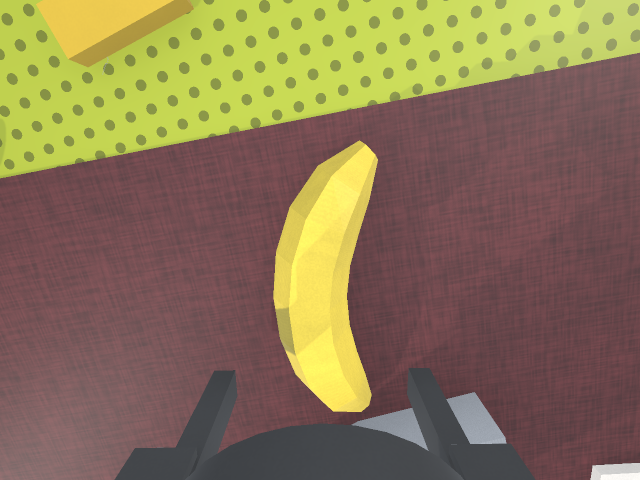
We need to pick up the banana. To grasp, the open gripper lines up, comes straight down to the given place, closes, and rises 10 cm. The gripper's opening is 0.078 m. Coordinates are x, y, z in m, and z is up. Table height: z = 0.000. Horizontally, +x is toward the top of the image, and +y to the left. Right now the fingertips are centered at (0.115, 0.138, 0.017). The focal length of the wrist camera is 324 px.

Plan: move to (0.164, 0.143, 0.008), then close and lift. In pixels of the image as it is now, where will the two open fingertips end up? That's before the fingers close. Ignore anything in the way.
(224, 272) and (397, 270)

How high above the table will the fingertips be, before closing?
0.008 m

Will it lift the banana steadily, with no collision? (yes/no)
yes

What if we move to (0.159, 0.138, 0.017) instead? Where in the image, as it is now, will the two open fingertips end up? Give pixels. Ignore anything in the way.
(231, 292) and (413, 290)

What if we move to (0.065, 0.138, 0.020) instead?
(241, 475) and (402, 473)
